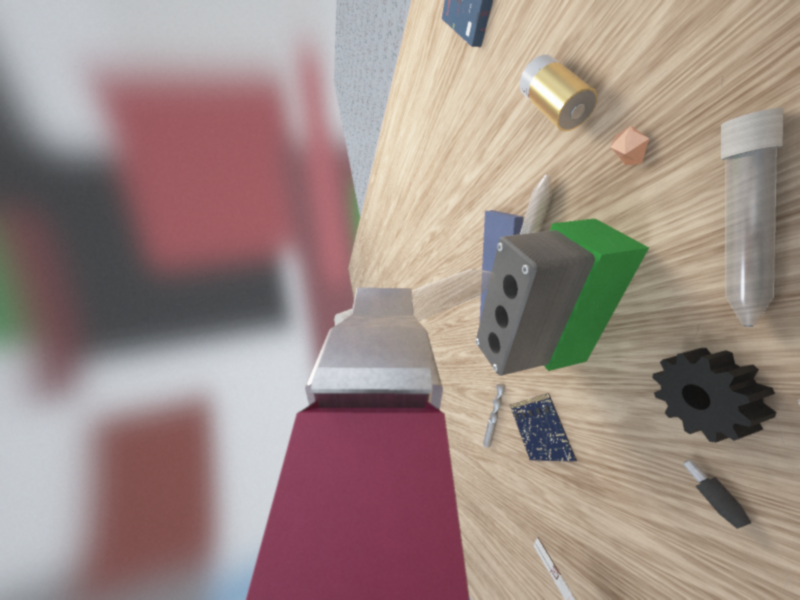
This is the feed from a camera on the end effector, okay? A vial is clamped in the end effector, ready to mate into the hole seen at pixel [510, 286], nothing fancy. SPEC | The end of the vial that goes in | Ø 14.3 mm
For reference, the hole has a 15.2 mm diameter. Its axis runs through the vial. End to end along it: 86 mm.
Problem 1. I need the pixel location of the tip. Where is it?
(492, 275)
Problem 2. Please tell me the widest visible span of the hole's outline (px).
25
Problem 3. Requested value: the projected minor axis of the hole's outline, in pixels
15
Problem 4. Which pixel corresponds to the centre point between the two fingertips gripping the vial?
(384, 313)
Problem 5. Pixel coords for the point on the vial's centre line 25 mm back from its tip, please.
(456, 289)
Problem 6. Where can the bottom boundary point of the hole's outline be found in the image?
(512, 299)
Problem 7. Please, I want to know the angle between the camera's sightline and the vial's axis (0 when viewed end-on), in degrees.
46.5
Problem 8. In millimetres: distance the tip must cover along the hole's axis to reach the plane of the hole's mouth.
22.2 mm
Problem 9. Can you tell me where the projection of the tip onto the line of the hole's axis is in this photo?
(476, 292)
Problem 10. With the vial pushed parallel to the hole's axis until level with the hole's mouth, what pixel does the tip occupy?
(528, 269)
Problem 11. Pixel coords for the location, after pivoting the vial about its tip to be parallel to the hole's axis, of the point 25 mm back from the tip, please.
(448, 282)
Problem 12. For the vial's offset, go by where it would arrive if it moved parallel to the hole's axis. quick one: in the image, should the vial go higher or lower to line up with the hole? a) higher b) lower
b
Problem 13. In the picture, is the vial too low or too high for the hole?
It's too high in the picture.
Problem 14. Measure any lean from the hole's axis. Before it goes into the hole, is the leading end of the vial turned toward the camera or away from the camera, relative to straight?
away
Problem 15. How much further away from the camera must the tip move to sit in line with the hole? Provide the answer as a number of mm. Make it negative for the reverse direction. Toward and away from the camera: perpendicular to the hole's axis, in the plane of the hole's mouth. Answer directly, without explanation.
+19.8
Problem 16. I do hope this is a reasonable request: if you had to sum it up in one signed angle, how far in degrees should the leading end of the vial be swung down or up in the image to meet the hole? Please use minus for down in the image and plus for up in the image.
-9.9°
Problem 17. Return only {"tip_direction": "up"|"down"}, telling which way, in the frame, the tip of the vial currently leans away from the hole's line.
{"tip_direction": "up"}
